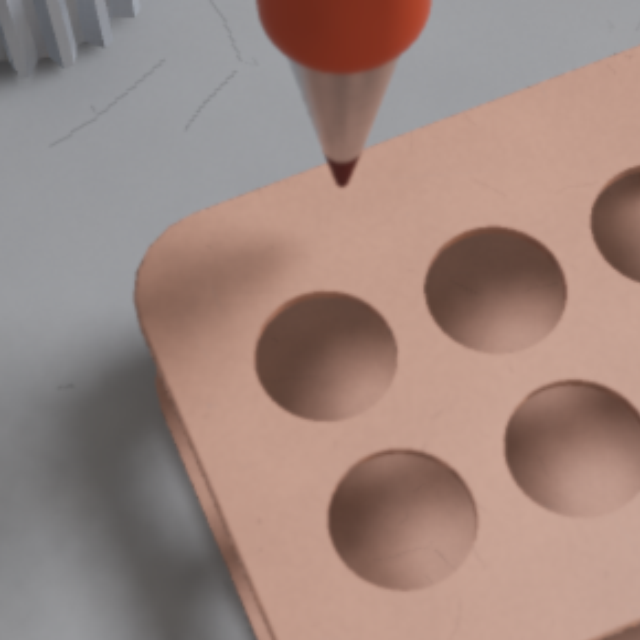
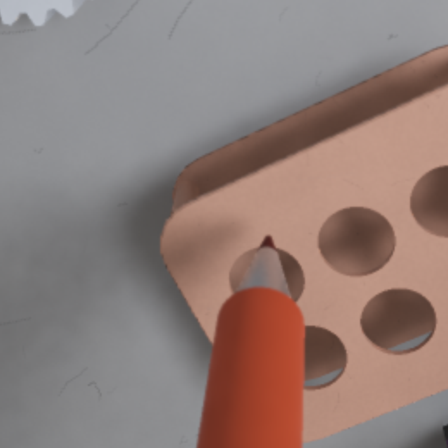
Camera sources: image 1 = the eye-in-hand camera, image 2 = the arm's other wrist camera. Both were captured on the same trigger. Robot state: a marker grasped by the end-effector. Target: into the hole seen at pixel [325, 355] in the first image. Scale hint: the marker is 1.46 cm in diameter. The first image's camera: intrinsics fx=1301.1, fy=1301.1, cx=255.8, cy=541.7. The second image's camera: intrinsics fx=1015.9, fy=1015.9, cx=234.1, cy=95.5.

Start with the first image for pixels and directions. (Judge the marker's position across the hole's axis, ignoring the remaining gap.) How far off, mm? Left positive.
-1 mm
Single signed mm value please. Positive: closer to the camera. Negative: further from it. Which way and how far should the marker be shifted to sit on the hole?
15
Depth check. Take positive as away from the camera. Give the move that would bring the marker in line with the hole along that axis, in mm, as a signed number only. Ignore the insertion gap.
-15
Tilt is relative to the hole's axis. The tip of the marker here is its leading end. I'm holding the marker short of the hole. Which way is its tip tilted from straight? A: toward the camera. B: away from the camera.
B
